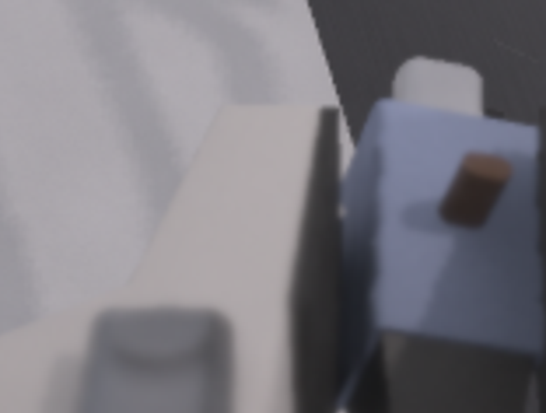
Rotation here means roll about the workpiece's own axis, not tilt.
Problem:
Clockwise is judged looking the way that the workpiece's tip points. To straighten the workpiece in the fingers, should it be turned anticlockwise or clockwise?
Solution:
Anticlockwise
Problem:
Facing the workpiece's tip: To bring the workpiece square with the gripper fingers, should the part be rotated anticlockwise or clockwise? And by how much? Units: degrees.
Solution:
Clockwise, 17 degrees
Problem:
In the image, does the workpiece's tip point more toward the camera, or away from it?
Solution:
Away
